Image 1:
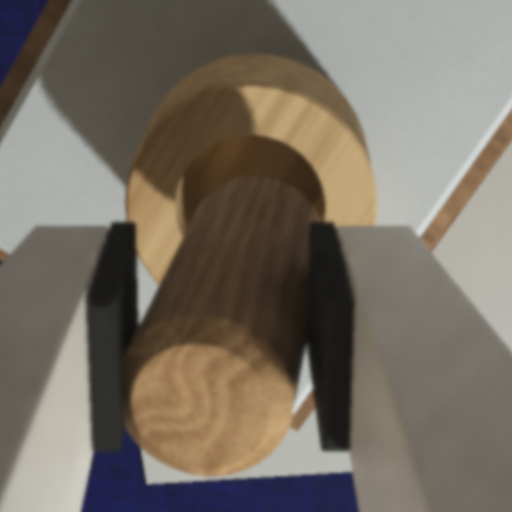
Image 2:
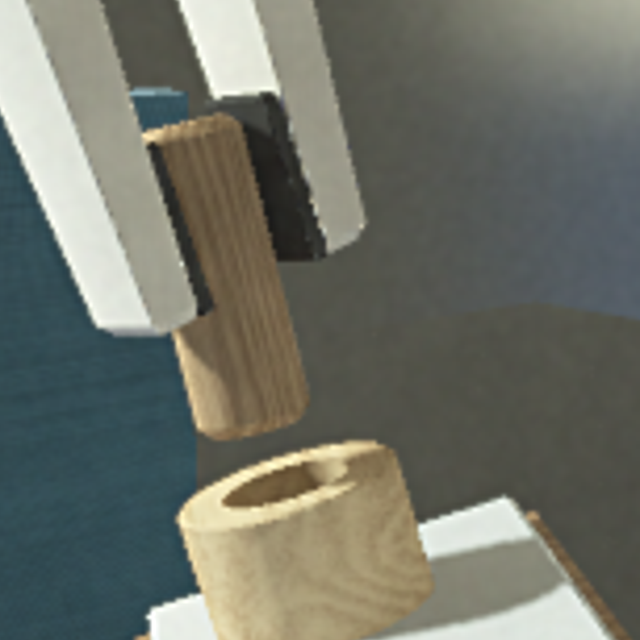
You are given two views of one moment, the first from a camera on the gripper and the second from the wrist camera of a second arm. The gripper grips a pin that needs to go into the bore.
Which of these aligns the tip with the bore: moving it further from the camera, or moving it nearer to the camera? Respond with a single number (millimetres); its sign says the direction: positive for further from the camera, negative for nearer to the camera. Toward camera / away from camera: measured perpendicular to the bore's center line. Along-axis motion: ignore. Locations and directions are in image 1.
-0.6
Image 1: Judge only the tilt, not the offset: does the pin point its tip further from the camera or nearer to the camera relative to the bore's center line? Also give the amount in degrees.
nearer, 3 deg
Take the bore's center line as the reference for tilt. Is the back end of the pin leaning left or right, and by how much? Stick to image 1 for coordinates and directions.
Left, 5°
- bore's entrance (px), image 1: (250, 208)
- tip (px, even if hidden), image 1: (259, 236)
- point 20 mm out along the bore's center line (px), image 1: (243, 271)
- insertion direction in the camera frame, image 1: [0.04, -0.35, 0.94]
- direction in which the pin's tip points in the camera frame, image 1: [0.14, -0.39, 0.91]
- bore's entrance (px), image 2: (286, 483)
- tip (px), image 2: (257, 427)
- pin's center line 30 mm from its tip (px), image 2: (195, 180)
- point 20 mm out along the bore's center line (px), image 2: (236, 324)
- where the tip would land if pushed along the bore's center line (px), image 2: (275, 486)
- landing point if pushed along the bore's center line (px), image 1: (260, 214)
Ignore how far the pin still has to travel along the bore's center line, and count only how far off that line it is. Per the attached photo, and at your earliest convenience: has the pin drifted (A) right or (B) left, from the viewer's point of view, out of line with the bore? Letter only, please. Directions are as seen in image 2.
B
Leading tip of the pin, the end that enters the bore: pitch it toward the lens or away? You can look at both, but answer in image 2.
Away
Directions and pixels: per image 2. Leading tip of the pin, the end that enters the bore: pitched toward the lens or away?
Toward the lens
